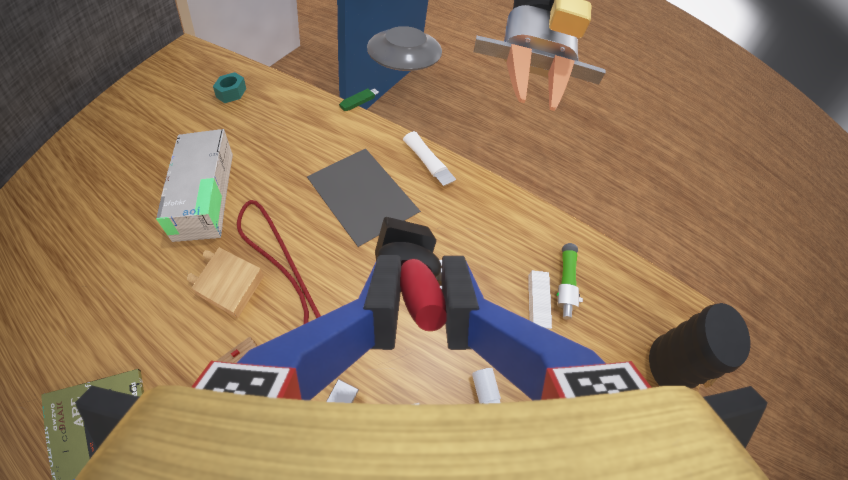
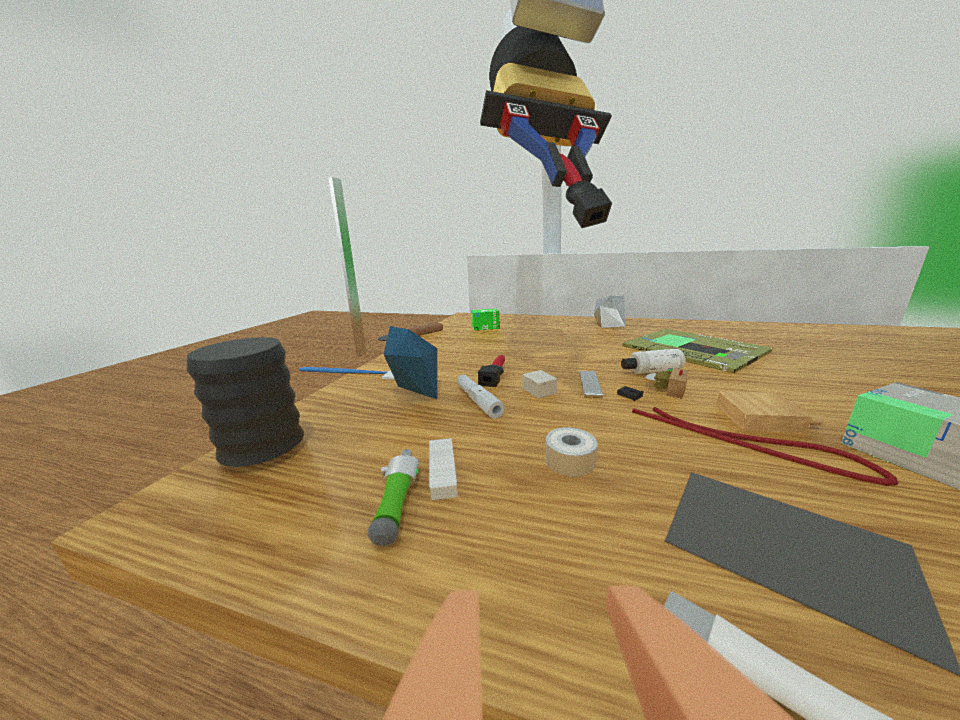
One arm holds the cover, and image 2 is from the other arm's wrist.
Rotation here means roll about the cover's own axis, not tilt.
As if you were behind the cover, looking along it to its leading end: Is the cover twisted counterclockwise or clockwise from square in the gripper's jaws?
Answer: clockwise
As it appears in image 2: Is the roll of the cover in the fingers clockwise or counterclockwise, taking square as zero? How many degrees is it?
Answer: counterclockwise, 16°
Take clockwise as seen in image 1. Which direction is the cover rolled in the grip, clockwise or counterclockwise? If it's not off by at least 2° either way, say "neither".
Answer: clockwise
